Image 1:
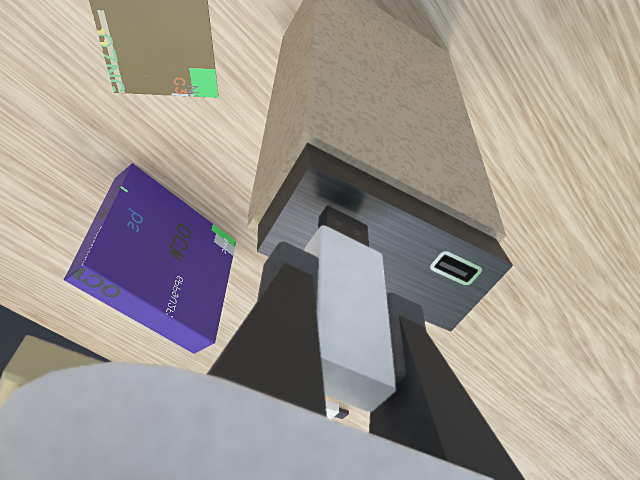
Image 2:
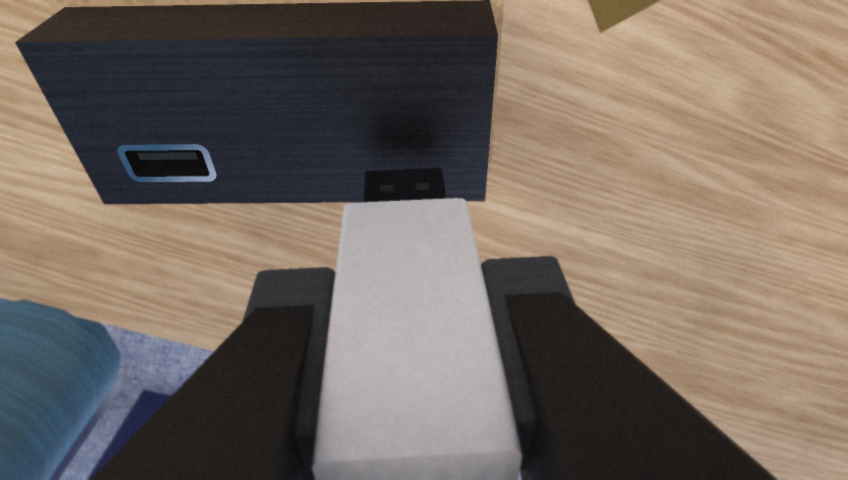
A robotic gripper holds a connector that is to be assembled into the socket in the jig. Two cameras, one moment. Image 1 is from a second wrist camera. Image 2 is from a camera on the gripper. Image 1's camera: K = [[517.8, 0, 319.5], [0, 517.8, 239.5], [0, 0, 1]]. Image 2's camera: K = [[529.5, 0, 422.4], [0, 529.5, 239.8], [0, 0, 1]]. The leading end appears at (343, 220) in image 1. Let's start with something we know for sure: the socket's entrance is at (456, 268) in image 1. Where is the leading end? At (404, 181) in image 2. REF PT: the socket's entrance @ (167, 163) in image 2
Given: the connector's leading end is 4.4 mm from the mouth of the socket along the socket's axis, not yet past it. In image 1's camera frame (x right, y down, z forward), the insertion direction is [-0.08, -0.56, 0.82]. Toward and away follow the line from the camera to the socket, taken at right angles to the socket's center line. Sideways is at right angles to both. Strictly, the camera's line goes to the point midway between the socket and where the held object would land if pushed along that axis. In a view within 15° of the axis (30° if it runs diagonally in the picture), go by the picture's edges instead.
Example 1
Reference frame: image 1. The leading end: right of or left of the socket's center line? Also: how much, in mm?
left, 24 mm
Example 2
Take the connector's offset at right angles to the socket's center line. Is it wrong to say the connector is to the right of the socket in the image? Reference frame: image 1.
Yes
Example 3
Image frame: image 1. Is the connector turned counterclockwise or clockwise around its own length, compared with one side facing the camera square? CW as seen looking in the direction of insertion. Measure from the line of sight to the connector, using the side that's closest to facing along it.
clockwise
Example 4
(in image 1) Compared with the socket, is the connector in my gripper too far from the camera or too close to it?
It's too close to the camera.
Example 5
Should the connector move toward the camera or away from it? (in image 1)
away
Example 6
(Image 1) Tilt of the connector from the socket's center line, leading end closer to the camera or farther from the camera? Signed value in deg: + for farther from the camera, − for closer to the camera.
-1
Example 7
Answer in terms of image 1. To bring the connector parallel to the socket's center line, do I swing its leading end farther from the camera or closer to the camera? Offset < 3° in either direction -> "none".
none
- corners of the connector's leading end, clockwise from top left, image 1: (327, 204), (368, 224), (358, 237), (318, 216)
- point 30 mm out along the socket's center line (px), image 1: (493, 345)
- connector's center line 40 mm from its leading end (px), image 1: (344, 343)
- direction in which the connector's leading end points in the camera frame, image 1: [0.03, -0.61, 0.79]
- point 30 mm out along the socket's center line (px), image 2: (79, 303)
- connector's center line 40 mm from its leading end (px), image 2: (414, 389)
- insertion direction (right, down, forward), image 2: [0.01, -0.68, 0.73]
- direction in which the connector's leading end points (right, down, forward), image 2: [-0.05, -0.60, 0.80]
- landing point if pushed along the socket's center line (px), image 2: (405, 164)
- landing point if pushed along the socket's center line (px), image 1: (341, 211)
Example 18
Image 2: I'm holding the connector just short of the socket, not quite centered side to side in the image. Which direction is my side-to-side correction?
Leftward.
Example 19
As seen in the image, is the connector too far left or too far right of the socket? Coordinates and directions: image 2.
Too far right
